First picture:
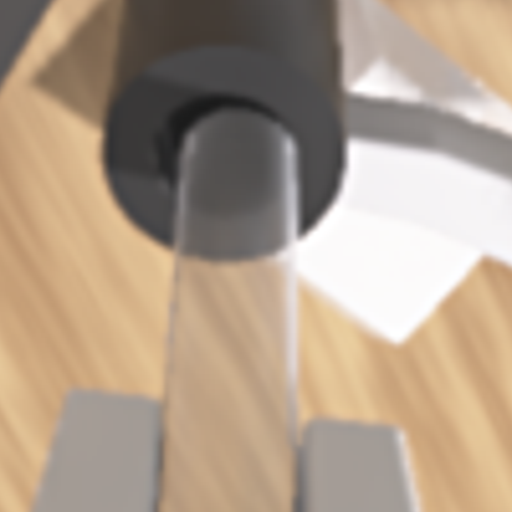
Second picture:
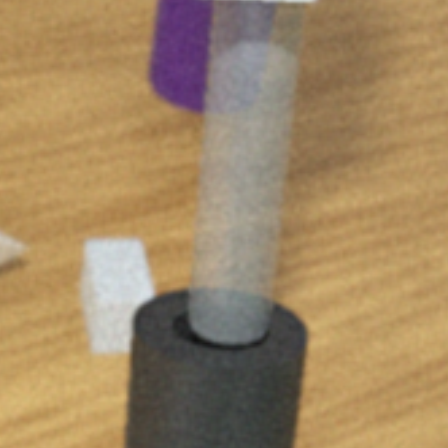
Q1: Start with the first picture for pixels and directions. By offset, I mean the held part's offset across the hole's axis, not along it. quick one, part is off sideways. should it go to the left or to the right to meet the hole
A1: to the left
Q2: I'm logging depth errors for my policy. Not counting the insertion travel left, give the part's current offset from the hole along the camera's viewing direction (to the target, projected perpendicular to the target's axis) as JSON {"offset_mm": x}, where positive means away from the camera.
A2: {"offset_mm": -1}
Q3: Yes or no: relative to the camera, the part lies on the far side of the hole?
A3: No
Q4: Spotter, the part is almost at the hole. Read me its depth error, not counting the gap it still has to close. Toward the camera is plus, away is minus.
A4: +1 mm
